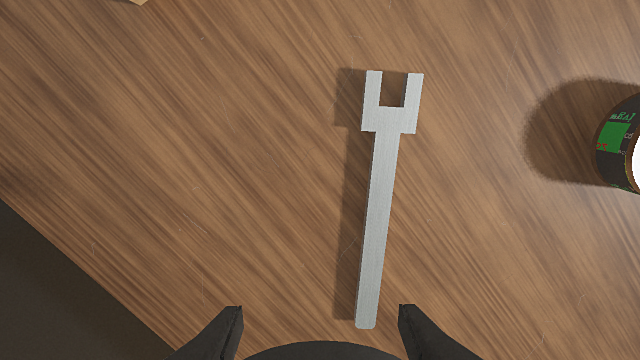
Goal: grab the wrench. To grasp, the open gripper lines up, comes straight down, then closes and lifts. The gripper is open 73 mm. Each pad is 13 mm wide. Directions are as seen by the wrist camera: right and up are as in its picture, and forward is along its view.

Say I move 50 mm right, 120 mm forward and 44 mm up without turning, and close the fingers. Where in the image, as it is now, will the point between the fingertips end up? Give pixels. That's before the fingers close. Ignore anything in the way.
(377, 202)

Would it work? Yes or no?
Yes
